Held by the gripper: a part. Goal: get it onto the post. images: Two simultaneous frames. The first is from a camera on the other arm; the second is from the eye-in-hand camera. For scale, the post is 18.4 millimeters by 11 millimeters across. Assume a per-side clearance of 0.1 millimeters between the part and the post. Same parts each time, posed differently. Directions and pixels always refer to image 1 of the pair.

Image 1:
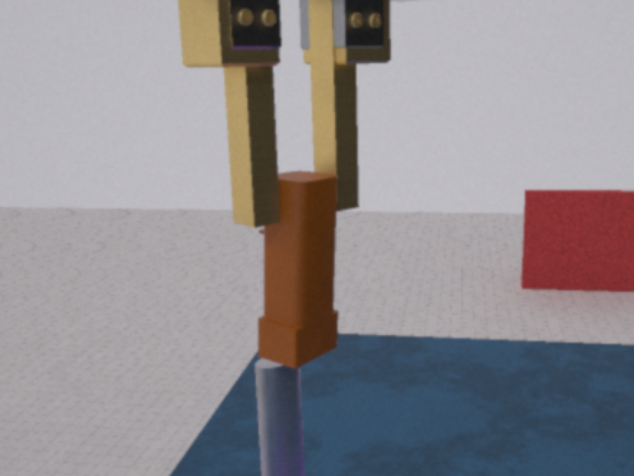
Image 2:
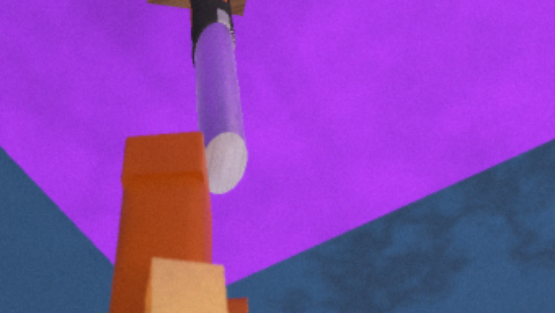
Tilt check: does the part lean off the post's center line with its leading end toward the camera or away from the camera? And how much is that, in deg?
0 degrees
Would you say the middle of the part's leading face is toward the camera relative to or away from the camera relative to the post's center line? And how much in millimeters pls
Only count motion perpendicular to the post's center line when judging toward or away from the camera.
Toward, 10.4 mm
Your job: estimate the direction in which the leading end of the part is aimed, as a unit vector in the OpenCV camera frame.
[-0.03, 0.97, 0.24]

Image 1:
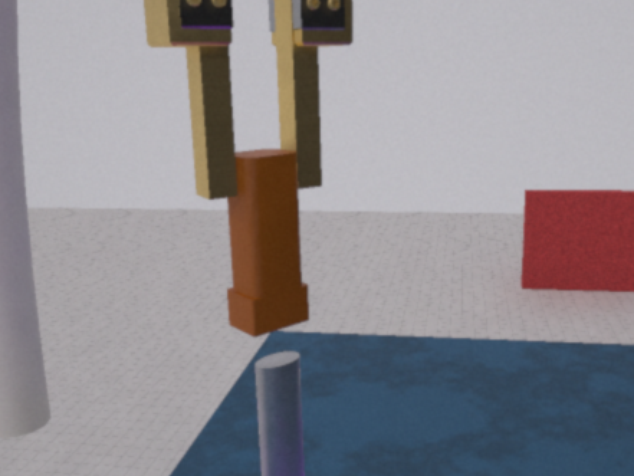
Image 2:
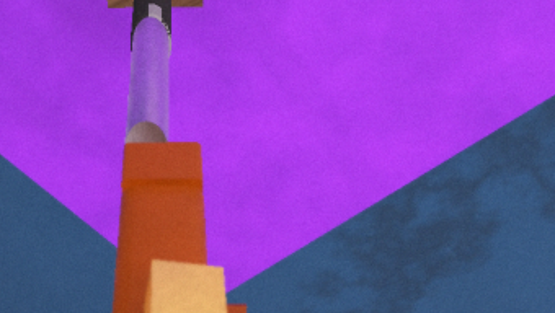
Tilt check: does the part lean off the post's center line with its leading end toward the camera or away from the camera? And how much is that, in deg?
0 degrees
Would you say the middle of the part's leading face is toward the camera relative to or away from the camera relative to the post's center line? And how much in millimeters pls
Away, 3.5 mm
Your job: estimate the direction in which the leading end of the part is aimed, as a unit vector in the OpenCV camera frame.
[0.02, 0.97, 0.25]

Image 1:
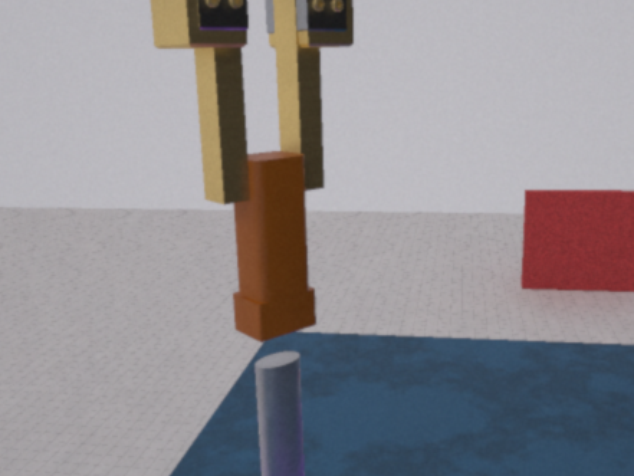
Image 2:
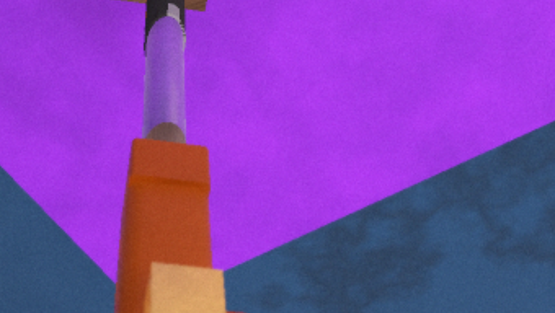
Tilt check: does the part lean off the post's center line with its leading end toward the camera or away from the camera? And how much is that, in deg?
0 degrees
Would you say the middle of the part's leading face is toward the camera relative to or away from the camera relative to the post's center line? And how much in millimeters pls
0.0 mm
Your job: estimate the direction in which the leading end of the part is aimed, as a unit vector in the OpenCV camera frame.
[0.02, 0.97, 0.25]

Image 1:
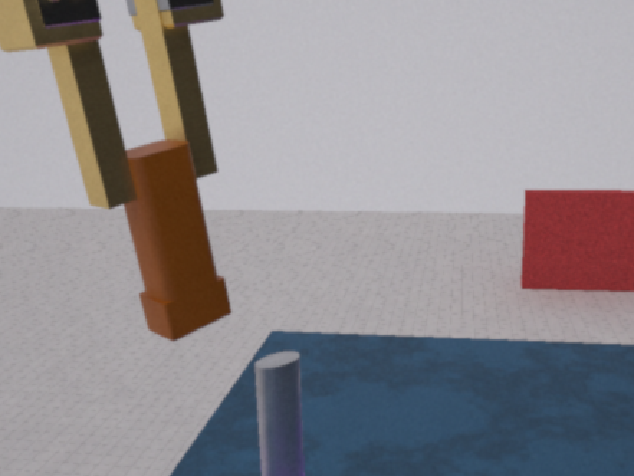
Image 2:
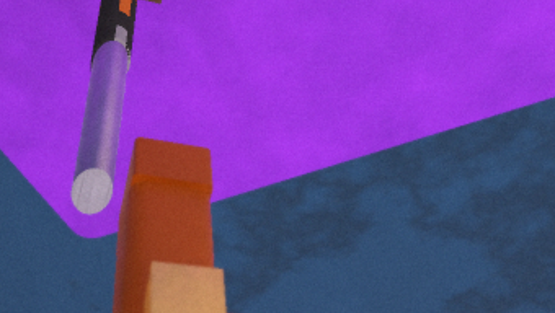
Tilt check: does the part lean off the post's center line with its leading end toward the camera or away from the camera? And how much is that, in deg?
Away, 4 degrees
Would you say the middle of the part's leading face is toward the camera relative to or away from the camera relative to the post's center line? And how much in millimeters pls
Toward, 1.4 mm
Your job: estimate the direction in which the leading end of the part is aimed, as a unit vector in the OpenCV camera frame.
[0.13, 0.93, 0.34]

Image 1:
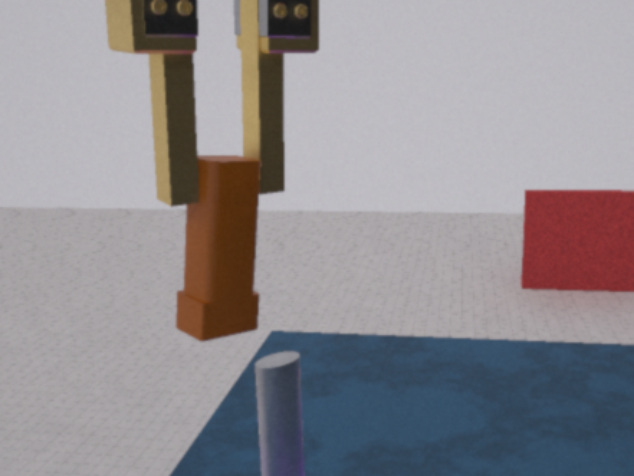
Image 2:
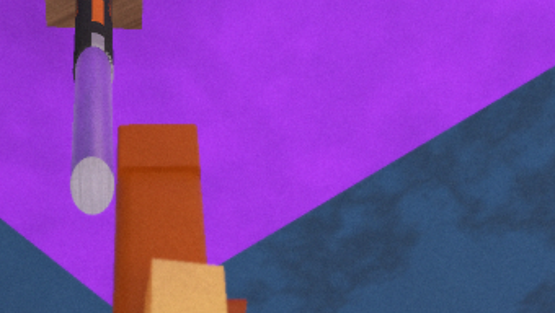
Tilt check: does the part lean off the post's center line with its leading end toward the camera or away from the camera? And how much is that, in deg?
Toward, 1 degree
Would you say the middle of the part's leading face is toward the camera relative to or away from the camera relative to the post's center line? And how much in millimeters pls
Away, 4.6 mm
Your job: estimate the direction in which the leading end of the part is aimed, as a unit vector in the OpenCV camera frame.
[-0.08, 0.97, 0.21]

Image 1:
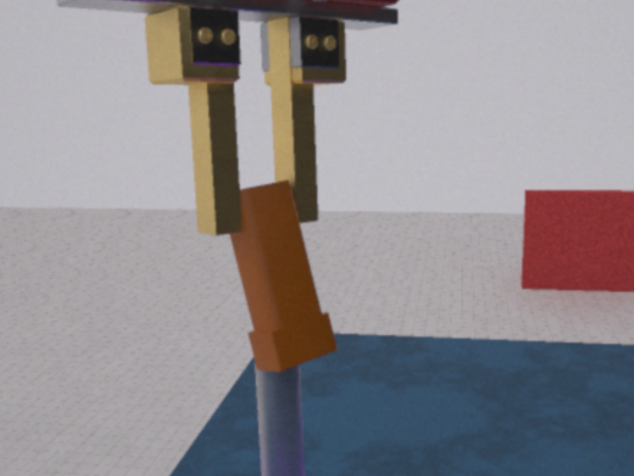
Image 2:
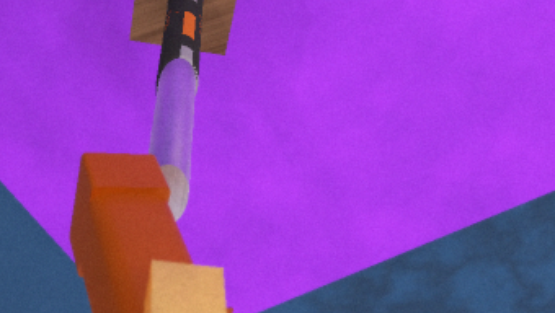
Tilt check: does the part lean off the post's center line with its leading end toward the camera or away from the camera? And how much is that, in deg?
Toward, 13 degrees
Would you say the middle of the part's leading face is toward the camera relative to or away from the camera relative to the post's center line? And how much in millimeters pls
Toward, 10.3 mm
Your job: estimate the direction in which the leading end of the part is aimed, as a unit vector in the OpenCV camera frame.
[0.24, 0.97, 0.04]
